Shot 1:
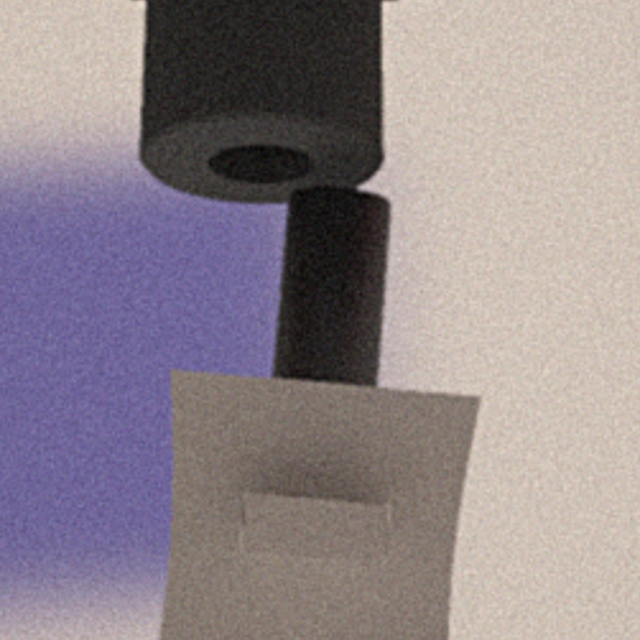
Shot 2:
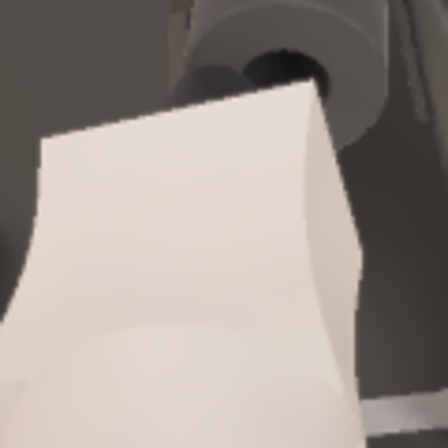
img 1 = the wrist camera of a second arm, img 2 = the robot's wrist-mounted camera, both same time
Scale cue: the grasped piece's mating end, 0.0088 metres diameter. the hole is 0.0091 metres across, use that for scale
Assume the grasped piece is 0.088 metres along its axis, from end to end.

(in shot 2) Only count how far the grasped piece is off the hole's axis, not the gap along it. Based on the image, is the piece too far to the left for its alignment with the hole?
Yes

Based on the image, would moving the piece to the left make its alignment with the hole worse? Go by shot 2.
Yes

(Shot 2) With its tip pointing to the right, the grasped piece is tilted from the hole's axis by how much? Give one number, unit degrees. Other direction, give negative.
-2

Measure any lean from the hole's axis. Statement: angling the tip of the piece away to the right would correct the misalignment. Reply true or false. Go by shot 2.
true

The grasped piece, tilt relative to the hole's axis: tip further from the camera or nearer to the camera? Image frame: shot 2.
Further
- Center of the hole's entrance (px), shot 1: (261, 164)
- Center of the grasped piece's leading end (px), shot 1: (340, 198)
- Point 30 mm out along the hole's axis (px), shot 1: (257, 526)
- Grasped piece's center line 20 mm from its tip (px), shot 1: (320, 436)
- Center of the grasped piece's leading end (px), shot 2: (215, 102)
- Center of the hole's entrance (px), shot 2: (285, 85)
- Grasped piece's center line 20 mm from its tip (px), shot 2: (204, 224)
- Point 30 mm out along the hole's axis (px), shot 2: (267, 319)
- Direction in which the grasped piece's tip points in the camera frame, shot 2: [0.00, -0.51, 0.86]
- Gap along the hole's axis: 2 mm
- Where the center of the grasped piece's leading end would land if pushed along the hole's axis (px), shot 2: (217, 86)
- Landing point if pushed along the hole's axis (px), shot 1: (340, 170)

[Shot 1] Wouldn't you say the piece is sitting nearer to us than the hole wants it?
No

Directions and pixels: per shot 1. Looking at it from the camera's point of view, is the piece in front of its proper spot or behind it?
behind
